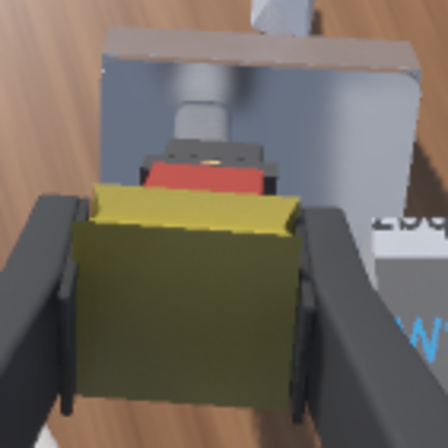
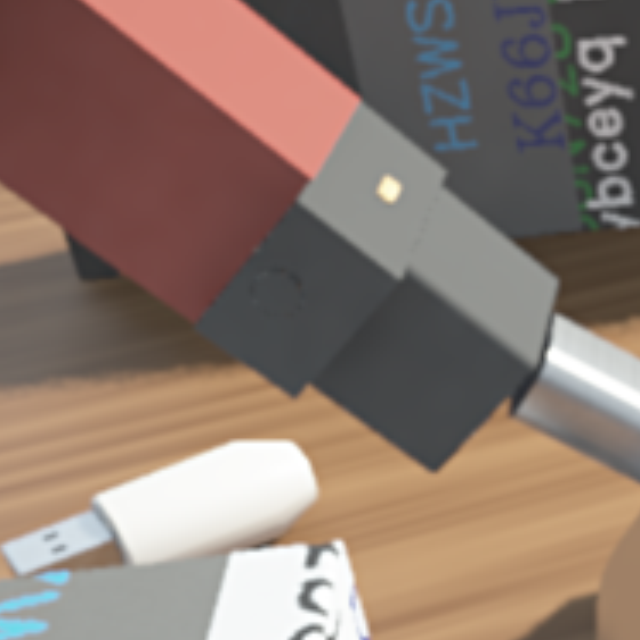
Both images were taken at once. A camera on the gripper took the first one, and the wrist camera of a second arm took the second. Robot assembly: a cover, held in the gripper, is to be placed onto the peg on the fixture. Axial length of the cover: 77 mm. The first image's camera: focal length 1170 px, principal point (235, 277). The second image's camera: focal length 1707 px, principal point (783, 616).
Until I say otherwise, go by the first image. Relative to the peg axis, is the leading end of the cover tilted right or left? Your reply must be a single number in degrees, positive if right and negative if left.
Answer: 3

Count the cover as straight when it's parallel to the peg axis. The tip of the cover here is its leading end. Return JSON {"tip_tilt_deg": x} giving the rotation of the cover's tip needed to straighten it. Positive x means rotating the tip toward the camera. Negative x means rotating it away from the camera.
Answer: {"tip_tilt_deg": 10}

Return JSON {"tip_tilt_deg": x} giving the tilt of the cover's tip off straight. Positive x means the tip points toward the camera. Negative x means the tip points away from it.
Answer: {"tip_tilt_deg": -10}

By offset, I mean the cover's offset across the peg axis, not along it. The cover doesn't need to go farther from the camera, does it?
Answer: No, it doesn't.

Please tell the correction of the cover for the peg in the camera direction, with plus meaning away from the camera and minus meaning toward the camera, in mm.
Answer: -1.3 mm

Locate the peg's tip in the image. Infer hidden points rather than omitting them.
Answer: (200, 166)

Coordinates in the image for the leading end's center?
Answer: (214, 178)

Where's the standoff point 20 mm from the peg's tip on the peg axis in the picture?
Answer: (199, 209)

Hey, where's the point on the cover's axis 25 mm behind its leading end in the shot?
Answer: (206, 213)

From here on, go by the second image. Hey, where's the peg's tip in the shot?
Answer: (530, 364)

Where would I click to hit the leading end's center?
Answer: (498, 376)

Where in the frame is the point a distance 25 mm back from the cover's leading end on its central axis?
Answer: (279, 208)

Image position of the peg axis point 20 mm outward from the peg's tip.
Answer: (342, 266)

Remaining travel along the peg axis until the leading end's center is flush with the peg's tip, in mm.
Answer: 2.7 mm

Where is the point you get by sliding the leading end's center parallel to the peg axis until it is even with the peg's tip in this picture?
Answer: (523, 388)

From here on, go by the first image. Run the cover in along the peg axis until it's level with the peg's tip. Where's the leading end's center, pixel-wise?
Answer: (214, 172)

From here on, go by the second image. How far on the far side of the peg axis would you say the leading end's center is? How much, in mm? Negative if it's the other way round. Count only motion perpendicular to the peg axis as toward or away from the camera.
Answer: -1.9

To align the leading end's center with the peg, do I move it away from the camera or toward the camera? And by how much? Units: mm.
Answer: 1.9 mm away
